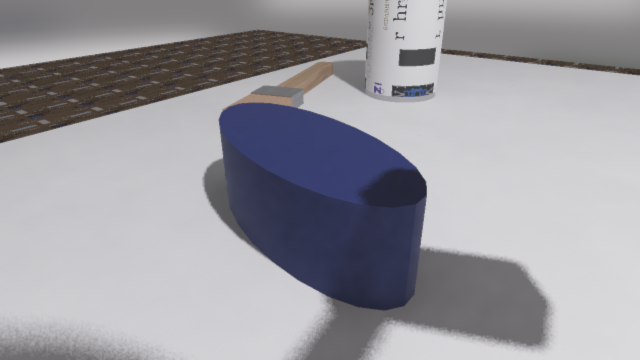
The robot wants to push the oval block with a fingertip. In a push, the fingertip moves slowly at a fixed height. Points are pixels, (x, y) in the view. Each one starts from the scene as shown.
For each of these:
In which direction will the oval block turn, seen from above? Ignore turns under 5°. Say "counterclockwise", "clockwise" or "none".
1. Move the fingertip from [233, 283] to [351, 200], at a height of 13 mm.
counterclockwise
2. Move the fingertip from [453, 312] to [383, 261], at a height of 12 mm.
none
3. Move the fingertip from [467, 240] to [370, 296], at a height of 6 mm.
clockwise
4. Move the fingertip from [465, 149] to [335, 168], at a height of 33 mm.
clockwise
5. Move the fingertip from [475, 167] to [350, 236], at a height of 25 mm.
clockwise
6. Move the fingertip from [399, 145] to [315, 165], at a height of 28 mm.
none
